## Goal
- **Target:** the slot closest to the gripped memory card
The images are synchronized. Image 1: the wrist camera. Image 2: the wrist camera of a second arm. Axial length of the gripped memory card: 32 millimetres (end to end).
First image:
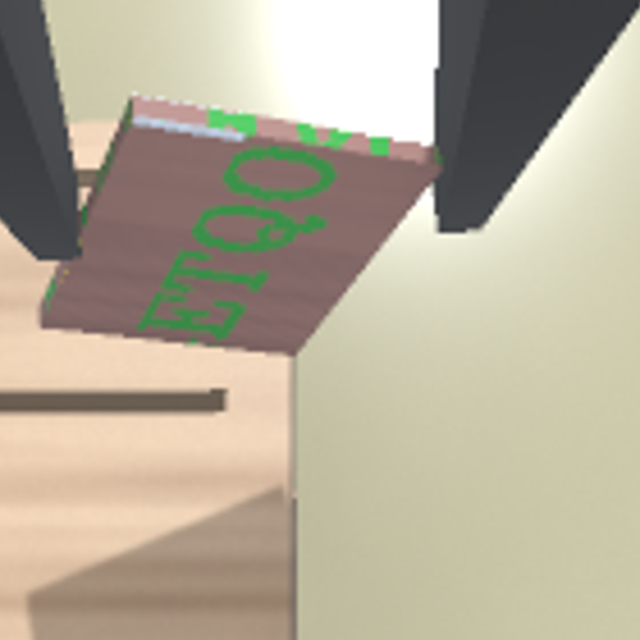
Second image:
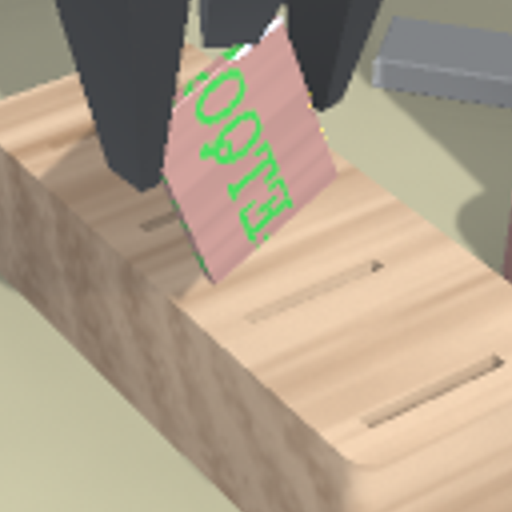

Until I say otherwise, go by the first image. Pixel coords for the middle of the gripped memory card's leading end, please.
(170, 333)
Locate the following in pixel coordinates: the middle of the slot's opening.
(104, 402)
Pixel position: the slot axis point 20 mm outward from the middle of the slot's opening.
(74, 298)
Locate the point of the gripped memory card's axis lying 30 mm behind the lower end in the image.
(283, 147)
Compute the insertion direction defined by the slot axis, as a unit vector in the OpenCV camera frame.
[0.03, 0.42, 0.91]
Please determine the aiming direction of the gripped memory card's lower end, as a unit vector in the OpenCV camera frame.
[-0.34, 0.39, 0.86]
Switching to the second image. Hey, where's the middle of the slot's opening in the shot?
(313, 291)
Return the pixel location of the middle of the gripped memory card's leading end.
(273, 228)
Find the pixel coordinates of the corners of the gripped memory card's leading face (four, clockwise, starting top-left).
(206, 279), (329, 171), (339, 177), (215, 286)
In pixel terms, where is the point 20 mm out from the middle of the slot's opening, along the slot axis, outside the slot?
(321, 179)
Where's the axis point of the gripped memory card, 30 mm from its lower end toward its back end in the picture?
(213, 82)
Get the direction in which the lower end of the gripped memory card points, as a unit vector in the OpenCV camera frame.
[0.33, 0.59, 0.73]
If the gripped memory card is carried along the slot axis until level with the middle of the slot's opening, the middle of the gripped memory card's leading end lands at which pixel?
(268, 308)
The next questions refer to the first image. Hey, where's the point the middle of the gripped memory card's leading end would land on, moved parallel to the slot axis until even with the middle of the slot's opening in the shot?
(183, 405)
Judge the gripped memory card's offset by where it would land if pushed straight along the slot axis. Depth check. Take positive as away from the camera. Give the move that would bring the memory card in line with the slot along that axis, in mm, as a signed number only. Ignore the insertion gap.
+2.3
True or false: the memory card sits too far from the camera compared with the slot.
False
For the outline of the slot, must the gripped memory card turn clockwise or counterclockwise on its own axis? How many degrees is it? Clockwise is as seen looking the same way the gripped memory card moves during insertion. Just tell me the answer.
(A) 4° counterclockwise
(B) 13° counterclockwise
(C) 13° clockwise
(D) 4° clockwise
D
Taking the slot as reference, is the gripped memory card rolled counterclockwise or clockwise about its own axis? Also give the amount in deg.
counterclockwise, 4°
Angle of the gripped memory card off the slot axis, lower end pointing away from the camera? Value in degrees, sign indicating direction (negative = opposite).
6
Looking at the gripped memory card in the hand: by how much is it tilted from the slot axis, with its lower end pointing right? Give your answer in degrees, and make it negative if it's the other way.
-21
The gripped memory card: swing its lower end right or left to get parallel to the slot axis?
right
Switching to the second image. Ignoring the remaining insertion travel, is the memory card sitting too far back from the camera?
No.
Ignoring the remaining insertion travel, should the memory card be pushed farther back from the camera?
Yes.
